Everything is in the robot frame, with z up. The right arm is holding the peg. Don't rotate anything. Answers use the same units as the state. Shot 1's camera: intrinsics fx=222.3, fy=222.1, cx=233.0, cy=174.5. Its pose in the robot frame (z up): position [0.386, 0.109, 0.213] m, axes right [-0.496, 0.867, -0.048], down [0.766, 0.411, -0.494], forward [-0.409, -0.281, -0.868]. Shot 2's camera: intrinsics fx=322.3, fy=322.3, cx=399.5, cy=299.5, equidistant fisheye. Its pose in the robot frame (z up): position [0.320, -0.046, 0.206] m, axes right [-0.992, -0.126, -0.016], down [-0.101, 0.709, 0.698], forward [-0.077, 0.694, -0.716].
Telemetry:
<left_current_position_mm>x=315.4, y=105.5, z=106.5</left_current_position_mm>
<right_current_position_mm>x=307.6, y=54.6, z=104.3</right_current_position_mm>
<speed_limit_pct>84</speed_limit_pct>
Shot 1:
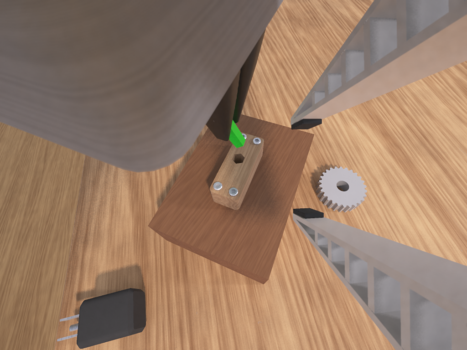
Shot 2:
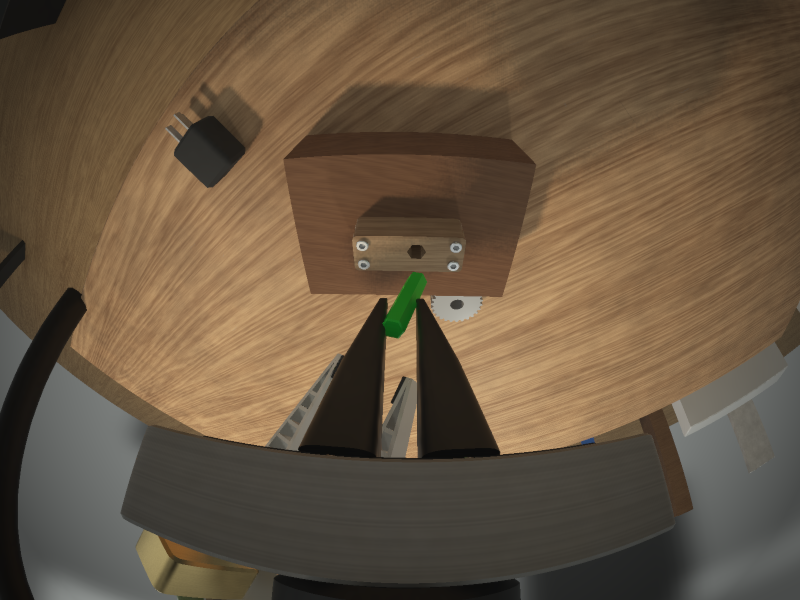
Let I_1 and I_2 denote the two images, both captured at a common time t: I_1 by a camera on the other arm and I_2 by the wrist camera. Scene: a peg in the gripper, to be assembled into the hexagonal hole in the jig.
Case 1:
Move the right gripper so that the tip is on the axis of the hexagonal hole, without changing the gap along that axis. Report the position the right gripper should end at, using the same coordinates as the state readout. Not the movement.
x=307.8, y=53.2, z=104.3
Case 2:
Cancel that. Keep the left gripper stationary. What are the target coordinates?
x=315.4, y=105.5, z=106.5
